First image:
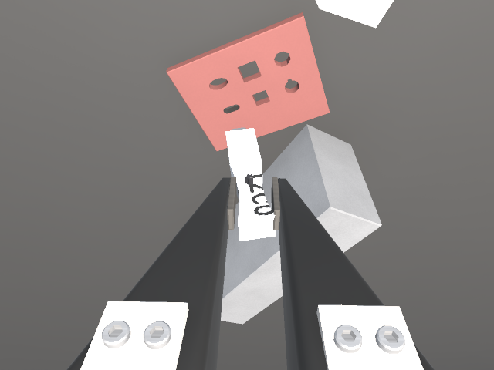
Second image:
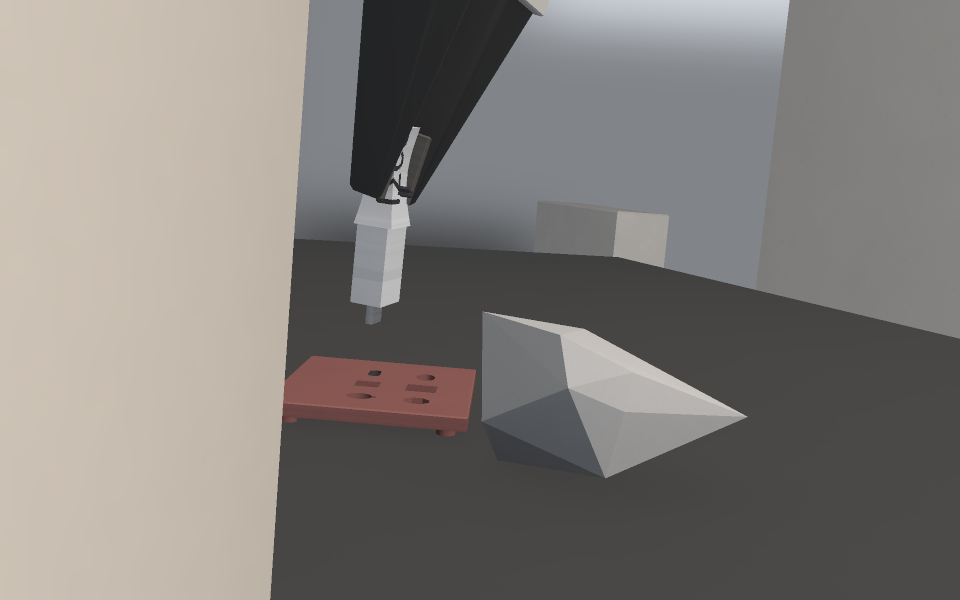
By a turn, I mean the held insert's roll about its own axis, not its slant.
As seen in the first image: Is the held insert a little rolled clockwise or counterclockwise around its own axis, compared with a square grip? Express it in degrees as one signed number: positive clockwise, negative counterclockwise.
-3
